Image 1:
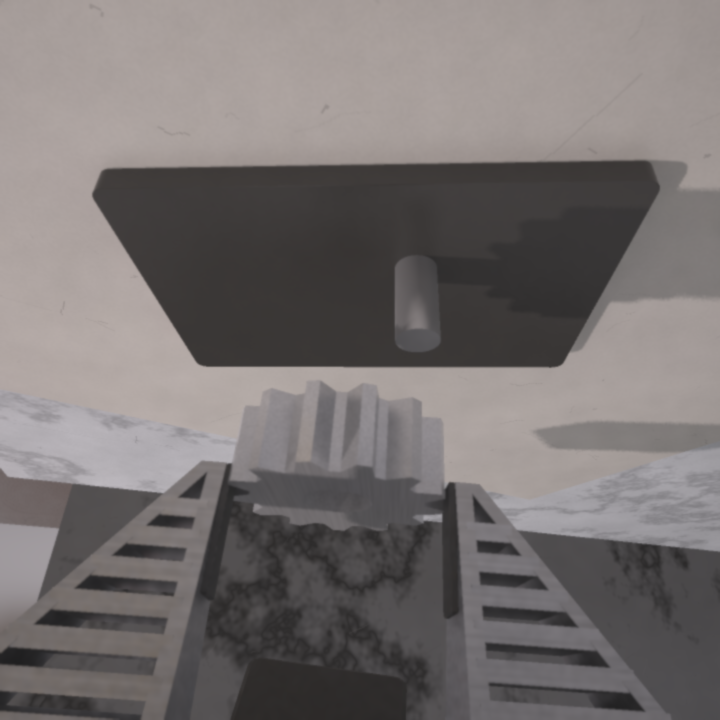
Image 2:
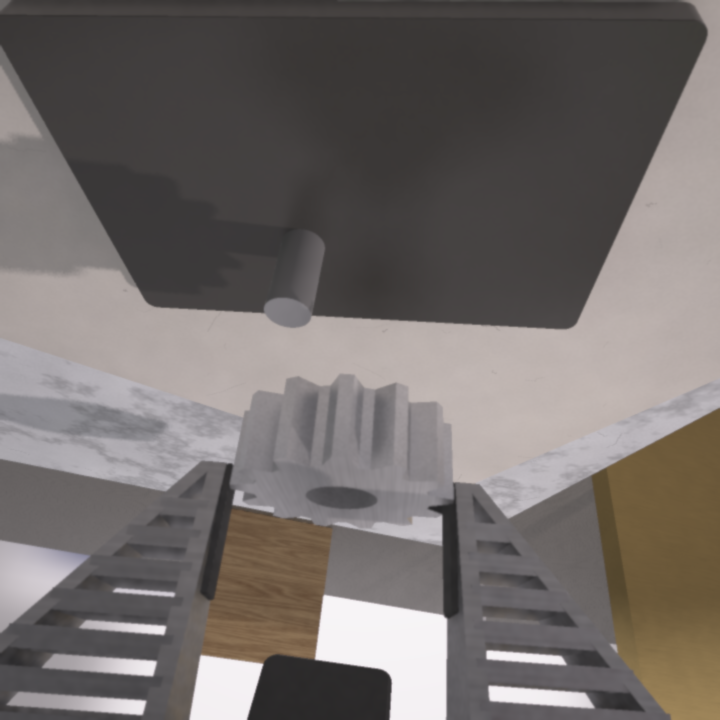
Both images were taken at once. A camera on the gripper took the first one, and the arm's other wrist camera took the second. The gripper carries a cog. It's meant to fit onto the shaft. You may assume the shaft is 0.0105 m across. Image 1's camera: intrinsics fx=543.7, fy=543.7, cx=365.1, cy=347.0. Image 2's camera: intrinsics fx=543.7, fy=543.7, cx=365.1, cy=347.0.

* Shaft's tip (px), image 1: x=417, y=340
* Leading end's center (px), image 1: x=343, y=429
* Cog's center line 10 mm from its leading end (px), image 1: x=338, y=477
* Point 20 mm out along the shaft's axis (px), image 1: x=420, y=421
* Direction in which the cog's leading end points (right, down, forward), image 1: [0.06, -0.84, 0.54]
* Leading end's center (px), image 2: x=347, y=425
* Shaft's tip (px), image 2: x=287, y=313
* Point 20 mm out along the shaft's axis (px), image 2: x=269, y=391
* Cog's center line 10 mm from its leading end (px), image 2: x=343, y=473
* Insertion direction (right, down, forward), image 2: [0.10, -0.81, 0.57]
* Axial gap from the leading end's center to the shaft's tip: 23.9 mm
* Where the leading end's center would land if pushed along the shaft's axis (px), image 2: x=360, y=329
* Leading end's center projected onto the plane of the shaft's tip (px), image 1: x=348, y=330

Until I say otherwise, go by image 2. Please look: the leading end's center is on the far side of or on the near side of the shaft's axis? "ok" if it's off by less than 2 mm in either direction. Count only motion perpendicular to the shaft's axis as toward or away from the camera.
ok

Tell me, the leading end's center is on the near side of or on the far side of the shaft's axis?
Far side

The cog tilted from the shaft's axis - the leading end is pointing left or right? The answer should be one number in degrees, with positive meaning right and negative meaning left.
-2

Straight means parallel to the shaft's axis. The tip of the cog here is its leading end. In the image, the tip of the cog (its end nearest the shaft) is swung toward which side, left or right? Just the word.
left

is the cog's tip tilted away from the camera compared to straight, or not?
no

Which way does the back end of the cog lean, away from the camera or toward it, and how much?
Away from the camera, 2 degrees.

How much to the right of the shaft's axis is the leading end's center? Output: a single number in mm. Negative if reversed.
16.4

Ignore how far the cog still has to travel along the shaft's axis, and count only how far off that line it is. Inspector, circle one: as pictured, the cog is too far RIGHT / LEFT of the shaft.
Right

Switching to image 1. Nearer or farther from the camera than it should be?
nearer
